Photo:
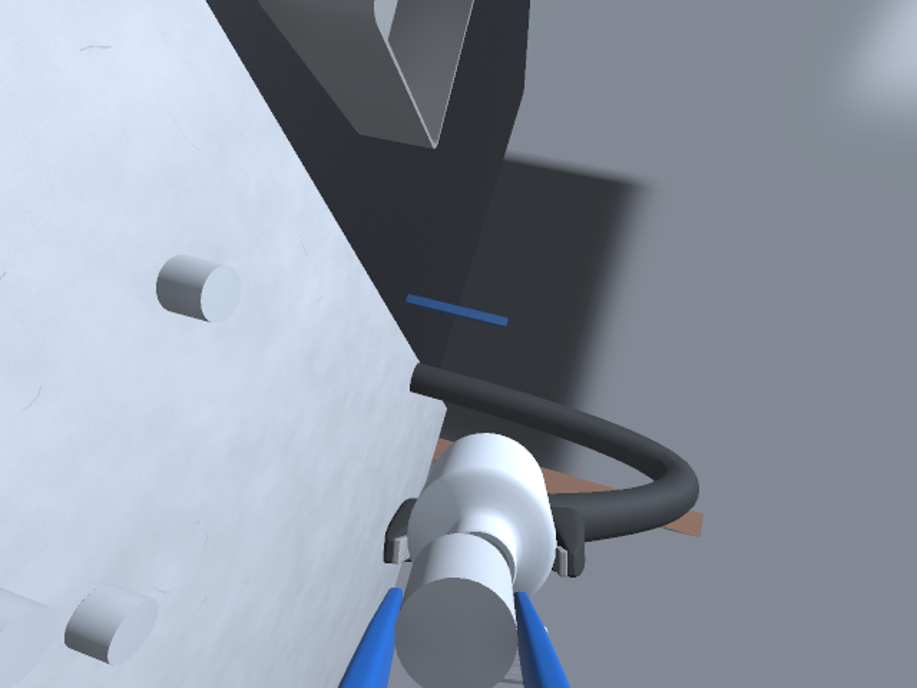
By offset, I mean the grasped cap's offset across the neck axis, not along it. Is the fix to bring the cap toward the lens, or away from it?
Toward the lens, 0.9 mm.
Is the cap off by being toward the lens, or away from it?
Away from the lens, 0.9 mm.
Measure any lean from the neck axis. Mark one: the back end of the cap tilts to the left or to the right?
right
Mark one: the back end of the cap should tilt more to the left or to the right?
left
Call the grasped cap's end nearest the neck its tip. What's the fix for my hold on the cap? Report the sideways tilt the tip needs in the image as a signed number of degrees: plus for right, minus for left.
2.8°
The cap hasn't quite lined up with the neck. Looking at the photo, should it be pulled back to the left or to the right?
It should be pulled back to the right.
